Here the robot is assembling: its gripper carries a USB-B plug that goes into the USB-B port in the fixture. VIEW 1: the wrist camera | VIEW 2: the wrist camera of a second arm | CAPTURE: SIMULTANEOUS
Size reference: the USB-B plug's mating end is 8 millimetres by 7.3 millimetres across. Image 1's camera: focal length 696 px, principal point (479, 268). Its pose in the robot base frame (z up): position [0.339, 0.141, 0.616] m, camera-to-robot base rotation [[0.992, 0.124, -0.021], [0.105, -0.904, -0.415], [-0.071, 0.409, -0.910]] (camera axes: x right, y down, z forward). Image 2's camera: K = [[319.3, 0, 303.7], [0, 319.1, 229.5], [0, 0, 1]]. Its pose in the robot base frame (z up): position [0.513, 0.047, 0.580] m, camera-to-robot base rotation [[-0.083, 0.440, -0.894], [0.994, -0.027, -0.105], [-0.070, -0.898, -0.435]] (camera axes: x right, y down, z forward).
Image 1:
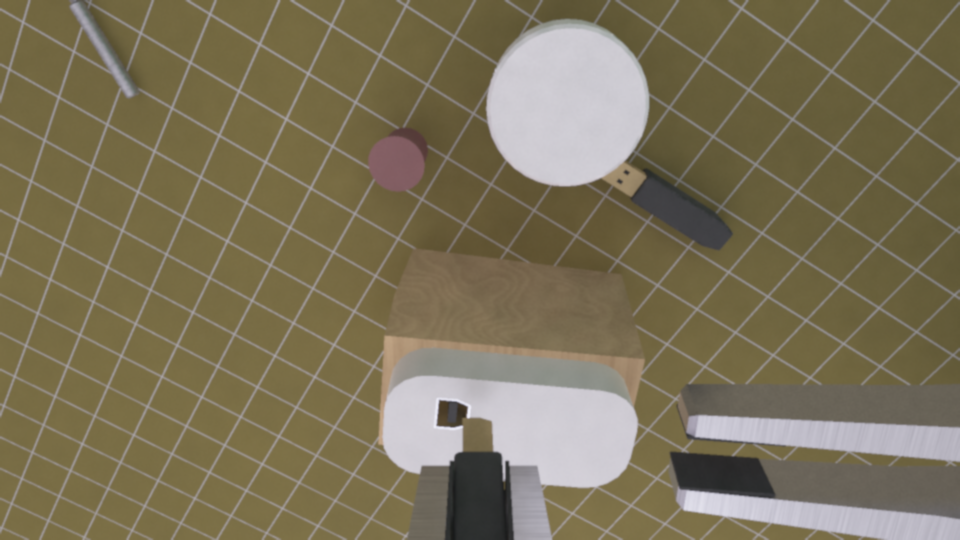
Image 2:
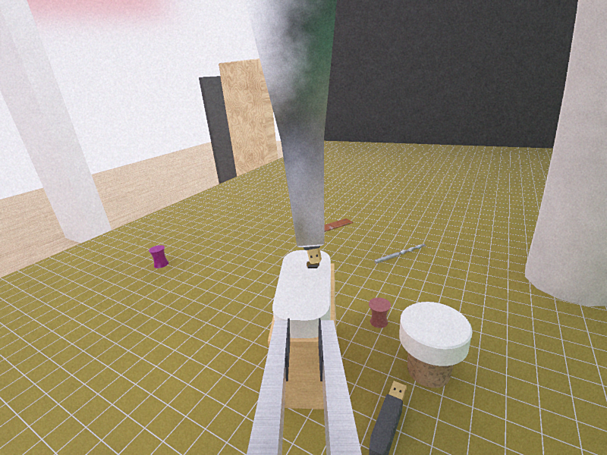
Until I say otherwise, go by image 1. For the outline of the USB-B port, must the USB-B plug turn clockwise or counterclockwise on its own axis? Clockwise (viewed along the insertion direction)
clockwise
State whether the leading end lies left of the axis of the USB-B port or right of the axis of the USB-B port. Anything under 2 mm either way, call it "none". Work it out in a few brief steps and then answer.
Leading end at (477, 428), USB-B port at (452, 414)
Gap along the axis ≈ 8.4 mm
Pushed straight in, it lands at (477, 408)
Its miss has a component of 24.8 px right
Scale that way ≈ 3.82 px/mm
Offset = 24.8 / 3.82 = 6.5 mm
Answer: right
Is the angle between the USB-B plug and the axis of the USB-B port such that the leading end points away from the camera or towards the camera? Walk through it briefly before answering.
If it were straight, the USB-B plug would be seen about 38° from end-on
It's seen about 45° from end-on
Its tail end leans 45 - 38 = 7° away from the camera, so its leading end points towards the camera
Answer: towards
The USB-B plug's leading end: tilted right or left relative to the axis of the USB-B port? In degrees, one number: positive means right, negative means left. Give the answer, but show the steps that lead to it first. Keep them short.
Leading end at (477, 428)
30 mm back along its center line: (479, 530)
If it were straight, that would be at (477, 517)
The difference has a component of 3.2 px right
At about 4.71 px/mm, that's 3.2 / 4.71 = 0.7 mm
Its tail end leans asin(0.7 / 30) = 1° that way, so its leading end points left
Answer: -1
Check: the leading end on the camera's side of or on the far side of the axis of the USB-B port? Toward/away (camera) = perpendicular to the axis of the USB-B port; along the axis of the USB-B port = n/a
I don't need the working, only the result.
camera's side
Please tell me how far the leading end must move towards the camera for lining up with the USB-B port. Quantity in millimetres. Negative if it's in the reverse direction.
-2.1
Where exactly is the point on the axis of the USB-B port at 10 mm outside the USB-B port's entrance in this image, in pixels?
(451, 438)
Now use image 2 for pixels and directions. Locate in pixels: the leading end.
(315, 260)
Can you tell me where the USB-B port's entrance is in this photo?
(312, 264)
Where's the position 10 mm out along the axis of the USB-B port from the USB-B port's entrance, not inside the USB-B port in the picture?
(311, 252)
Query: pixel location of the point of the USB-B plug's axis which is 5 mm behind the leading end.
(314, 253)
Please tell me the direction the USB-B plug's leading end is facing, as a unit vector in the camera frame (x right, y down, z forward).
[0.20, 0.84, 0.51]
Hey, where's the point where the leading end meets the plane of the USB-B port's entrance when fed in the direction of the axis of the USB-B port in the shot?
(316, 270)
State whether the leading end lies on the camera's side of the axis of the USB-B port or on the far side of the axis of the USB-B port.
camera's side
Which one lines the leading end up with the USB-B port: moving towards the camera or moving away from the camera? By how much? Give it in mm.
6.5 mm away
